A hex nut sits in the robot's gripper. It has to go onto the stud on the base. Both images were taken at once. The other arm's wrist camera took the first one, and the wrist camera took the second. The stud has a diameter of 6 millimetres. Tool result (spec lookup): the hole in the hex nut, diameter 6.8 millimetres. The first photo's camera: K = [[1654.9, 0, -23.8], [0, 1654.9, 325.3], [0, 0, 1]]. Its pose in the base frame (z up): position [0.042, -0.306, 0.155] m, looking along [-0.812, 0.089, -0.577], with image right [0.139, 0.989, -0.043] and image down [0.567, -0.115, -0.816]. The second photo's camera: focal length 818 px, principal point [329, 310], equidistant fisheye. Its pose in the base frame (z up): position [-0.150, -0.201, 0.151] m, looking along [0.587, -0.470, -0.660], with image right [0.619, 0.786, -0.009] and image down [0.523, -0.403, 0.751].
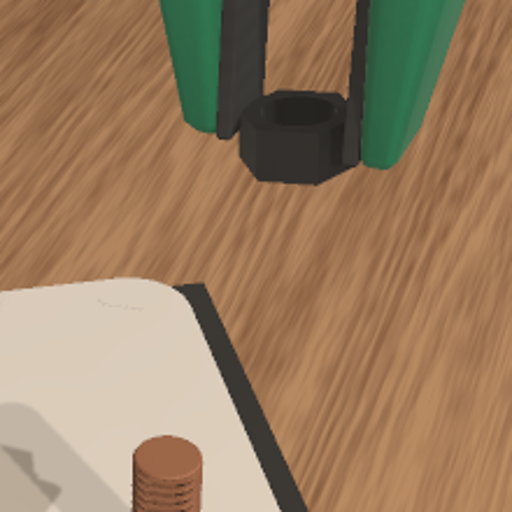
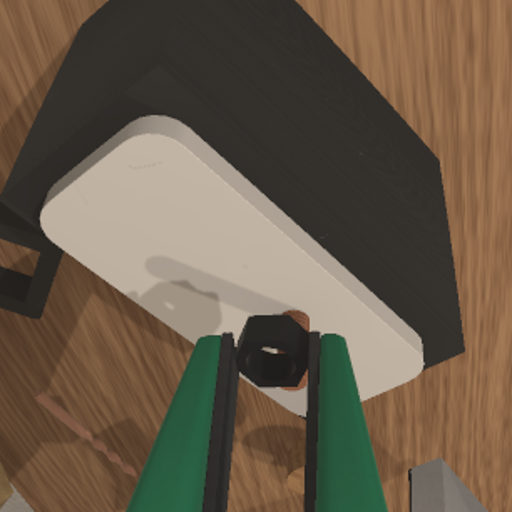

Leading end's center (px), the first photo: [298, 162]
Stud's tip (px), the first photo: [167, 455]
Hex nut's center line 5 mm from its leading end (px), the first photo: [298, 112]
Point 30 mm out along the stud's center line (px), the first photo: [177, 141]
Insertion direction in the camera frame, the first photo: [0.04, 0.82, 0.58]
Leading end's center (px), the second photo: [276, 337]
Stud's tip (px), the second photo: [291, 382]
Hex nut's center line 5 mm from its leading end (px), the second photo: [270, 364]
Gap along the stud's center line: 13 mm
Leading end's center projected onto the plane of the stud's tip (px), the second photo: [280, 269]
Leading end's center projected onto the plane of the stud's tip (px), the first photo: [288, 283]
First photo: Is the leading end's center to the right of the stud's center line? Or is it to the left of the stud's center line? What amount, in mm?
10 mm right
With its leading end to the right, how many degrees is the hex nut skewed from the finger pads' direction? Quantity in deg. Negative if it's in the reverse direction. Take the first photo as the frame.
5
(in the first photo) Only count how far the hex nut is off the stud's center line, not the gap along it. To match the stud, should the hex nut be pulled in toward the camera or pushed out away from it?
Pulled in
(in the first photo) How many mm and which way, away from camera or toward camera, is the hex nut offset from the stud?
27 mm away from the camera.
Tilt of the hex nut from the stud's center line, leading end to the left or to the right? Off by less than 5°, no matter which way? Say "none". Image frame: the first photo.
none
